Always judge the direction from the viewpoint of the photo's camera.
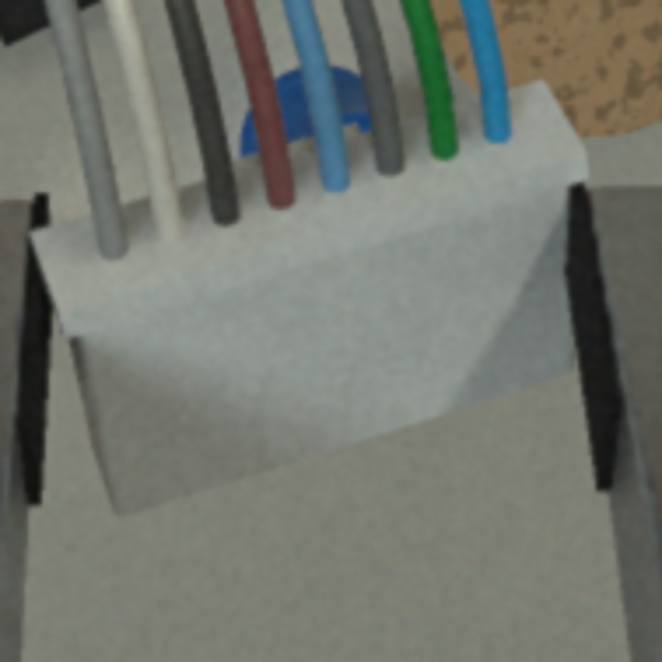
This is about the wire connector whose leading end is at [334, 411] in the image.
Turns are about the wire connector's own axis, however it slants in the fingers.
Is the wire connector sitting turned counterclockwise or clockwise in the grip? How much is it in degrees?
17 deg counterclockwise

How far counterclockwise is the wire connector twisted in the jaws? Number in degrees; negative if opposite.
17
